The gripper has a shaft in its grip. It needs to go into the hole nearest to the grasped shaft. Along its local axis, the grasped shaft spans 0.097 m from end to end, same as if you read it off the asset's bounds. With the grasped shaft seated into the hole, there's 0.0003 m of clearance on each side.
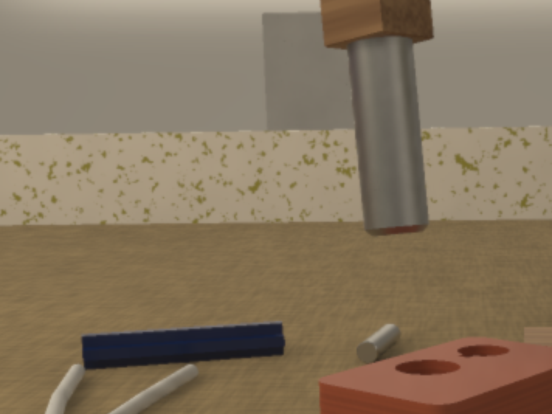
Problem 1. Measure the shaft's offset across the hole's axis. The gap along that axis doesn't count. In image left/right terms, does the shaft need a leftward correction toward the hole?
No
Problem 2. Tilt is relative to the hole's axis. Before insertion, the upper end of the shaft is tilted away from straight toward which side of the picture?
Left
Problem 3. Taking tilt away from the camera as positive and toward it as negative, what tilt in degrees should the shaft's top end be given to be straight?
-6.6°
